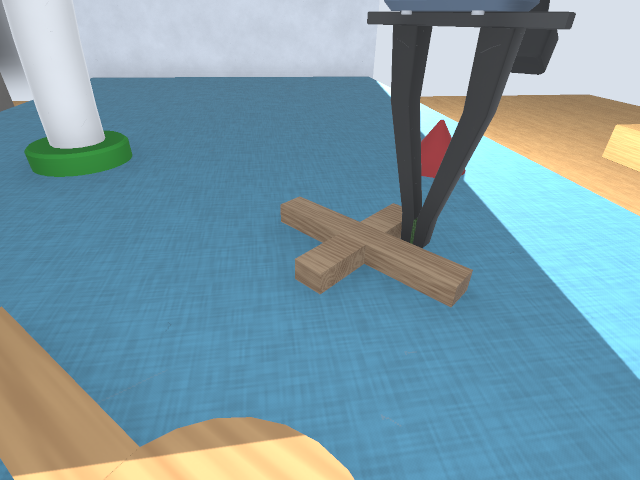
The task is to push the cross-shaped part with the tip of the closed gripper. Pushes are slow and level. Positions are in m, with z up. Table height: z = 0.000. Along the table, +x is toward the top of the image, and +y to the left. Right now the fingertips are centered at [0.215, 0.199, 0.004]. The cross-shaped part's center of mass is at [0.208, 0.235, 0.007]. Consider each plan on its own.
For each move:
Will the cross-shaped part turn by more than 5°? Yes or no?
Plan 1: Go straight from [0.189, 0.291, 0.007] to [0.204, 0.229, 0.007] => Yes
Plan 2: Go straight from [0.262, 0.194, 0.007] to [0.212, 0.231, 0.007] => No
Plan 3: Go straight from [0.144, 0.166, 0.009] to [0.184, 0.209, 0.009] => No
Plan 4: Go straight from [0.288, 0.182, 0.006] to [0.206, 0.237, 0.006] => No
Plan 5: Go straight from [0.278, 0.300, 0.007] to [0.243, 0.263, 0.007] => No
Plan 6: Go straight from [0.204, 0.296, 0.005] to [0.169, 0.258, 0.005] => Yes
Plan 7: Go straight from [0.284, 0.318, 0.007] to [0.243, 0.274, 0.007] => No
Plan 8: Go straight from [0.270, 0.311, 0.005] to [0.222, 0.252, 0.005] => No
